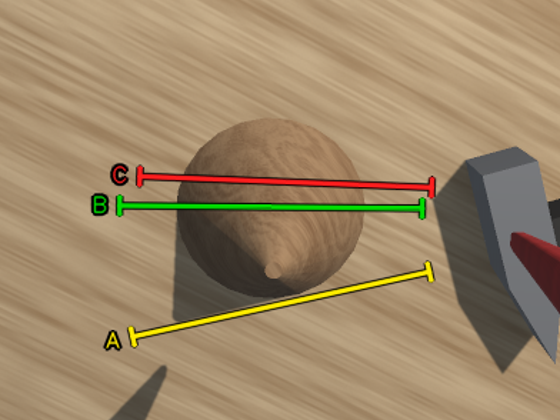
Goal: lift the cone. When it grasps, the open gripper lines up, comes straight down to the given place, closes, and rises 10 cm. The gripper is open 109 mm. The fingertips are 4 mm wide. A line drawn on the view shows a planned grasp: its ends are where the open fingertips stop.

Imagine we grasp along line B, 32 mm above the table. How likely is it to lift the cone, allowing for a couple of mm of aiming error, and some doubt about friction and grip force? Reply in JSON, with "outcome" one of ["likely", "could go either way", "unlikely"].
{"outcome": "unlikely"}
